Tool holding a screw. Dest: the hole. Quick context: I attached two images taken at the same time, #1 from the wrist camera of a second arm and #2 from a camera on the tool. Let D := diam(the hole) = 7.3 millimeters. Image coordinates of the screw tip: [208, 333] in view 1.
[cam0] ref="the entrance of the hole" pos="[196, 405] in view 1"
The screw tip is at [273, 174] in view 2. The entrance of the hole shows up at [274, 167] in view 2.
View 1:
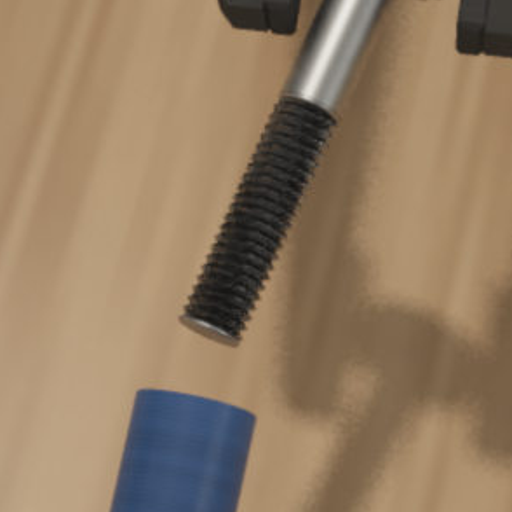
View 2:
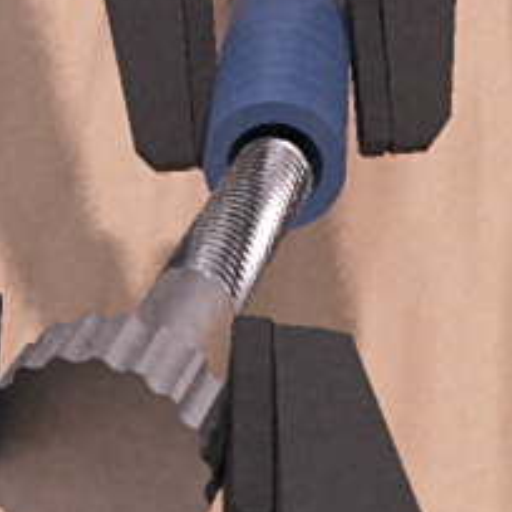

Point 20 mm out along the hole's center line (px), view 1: [244, 184]
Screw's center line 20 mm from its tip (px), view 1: [302, 124]
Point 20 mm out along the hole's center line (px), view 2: [261, 298]
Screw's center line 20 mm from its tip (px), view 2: [196, 297]
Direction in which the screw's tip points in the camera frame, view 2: [0.26, -0.41, 0.87]
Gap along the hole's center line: 6 mm
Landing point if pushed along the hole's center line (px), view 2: [277, 138]
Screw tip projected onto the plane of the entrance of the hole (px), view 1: [193, 400]

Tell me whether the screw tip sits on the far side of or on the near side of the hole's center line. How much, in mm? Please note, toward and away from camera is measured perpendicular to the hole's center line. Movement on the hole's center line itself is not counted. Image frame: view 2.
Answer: 2 mm to the near side

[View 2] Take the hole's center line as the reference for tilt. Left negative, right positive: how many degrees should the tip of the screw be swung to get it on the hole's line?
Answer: -12°

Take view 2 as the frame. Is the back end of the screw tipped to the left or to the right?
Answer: left
